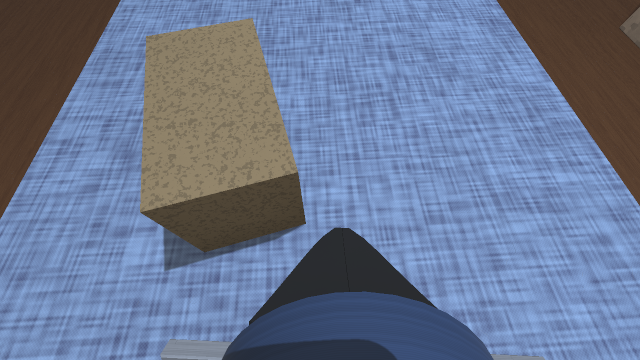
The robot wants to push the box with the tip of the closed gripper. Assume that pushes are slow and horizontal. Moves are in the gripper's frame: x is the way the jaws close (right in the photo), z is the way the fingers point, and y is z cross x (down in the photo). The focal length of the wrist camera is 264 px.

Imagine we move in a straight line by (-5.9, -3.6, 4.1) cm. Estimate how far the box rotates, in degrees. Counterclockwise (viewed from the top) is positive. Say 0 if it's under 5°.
0

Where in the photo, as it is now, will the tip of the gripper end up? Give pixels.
(256, 157)
